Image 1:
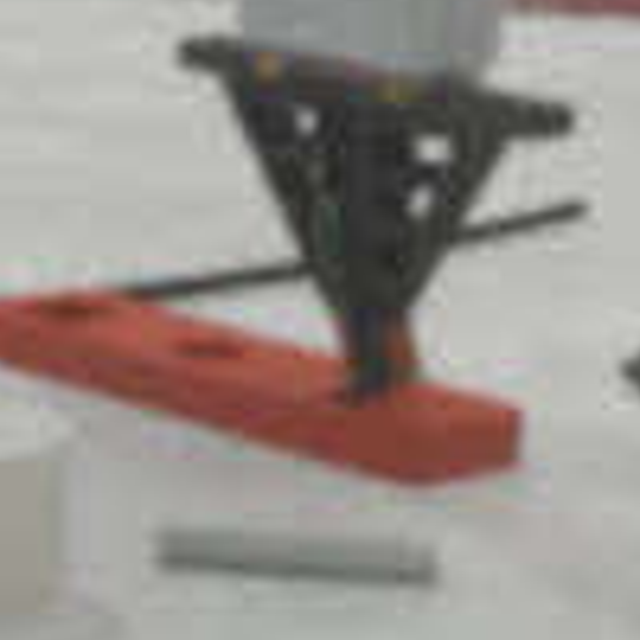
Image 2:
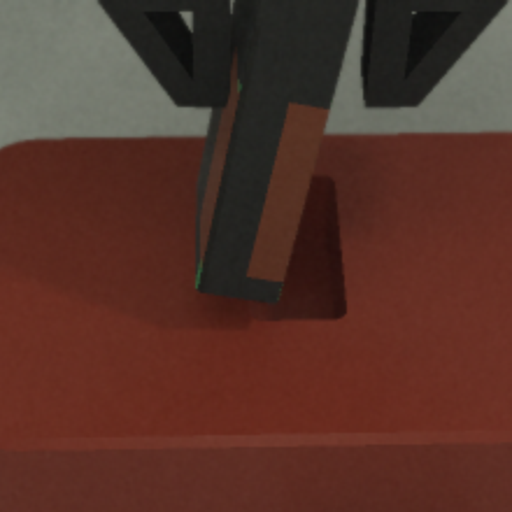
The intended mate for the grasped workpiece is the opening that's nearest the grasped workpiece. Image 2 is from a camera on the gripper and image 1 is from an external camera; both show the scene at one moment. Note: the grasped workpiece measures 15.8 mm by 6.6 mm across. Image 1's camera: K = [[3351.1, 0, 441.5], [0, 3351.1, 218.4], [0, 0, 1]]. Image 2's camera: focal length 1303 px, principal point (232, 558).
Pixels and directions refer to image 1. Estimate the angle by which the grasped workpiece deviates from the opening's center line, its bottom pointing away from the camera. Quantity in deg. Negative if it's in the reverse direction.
0
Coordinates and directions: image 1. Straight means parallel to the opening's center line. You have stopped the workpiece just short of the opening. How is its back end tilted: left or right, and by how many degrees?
Left, 16°
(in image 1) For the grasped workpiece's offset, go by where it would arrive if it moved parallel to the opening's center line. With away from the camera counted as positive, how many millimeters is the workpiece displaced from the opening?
-2.0 mm
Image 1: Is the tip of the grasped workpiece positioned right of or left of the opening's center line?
Right
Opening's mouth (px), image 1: (360, 393)
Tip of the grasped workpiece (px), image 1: (386, 386)
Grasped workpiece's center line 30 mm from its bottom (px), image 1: (355, 241)
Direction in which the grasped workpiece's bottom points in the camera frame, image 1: [0.21, 0.96, 0.18]
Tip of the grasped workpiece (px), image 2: (234, 243)
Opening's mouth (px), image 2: (293, 245)
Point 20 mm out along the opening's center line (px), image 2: (305, 41)
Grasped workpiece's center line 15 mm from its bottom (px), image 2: (274, 74)
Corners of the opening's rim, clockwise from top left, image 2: (243, 176), (334, 175), (348, 319), (249, 321)
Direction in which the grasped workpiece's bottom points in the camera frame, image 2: [-0.20, 0.67, 0.71]
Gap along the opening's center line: 2.2 mm
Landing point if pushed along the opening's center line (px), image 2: (234, 262)
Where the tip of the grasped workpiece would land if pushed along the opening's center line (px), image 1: (386, 396)
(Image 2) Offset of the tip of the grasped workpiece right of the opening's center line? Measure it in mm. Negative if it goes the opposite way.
-5.0
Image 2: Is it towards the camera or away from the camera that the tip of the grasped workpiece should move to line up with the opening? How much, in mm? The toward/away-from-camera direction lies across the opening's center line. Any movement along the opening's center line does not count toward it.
Away, 2.3 mm
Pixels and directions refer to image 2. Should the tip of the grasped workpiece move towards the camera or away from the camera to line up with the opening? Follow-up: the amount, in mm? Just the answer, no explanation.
Away, 2.3 mm
